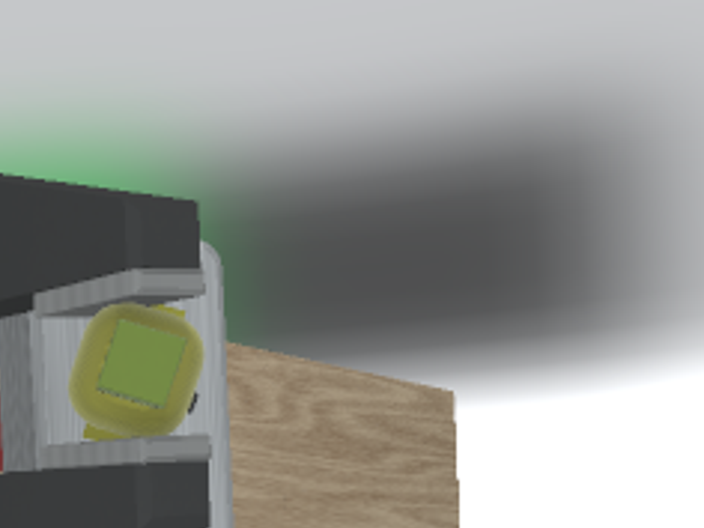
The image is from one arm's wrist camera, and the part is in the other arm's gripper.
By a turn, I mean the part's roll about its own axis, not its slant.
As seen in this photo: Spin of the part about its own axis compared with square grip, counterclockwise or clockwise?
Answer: clockwise
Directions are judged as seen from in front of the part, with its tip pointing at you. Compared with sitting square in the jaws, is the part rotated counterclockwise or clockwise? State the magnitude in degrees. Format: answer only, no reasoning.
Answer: clockwise, 21 degrees
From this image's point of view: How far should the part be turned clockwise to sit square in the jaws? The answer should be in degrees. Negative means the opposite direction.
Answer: -21
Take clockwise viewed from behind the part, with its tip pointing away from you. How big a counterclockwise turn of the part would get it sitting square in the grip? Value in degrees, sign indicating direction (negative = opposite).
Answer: -21
